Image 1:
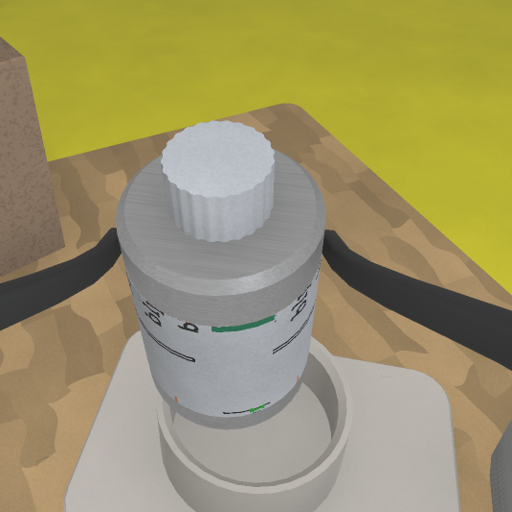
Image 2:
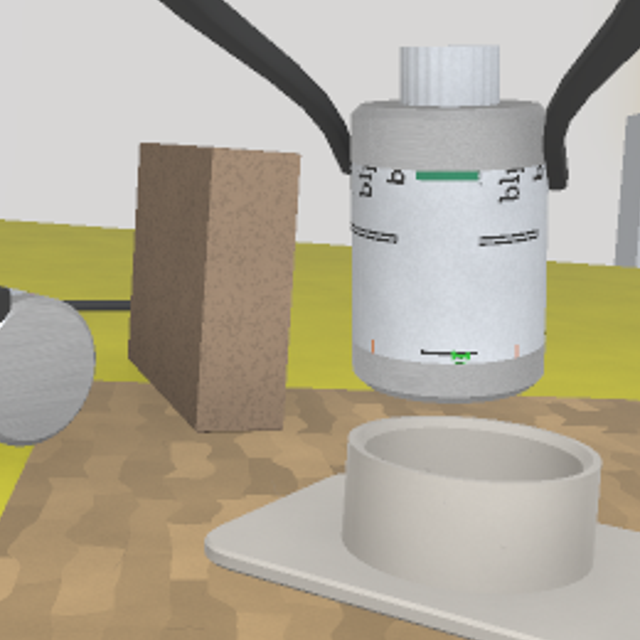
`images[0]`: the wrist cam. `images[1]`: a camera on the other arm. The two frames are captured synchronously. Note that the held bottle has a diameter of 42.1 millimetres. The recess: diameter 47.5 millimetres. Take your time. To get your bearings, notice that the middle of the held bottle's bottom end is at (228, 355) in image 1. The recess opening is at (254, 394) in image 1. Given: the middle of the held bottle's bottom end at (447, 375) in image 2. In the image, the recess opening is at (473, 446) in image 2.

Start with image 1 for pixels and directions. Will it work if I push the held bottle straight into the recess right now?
No. Swing the held bottle's top 7° to the far side, pivoting on its bottom. Shift the held bottle 0.008 m right and 0.002 m to the near side. Then slide it straight in.
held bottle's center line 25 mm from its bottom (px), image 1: (225, 302)
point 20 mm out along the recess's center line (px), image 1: (257, 350)
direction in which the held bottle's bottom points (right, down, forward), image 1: [0.03, 0.70, 0.71]
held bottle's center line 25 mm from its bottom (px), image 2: (448, 265)
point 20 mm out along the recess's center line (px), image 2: (480, 355)
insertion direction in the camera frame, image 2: [-0.07, 1.00, 0.06]
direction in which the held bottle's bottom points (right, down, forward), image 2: [0.01, 0.99, 0.16]
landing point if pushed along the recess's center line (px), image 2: (442, 438)
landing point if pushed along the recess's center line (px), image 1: (227, 386)
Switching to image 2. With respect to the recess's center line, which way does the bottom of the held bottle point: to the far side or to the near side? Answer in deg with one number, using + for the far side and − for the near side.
6
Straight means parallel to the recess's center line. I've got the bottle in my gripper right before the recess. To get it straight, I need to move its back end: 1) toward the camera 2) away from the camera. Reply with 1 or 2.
2
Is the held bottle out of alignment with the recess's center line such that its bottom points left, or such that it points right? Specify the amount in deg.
4° right
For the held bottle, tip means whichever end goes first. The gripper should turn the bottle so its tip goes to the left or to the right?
So the tip goes to the left.
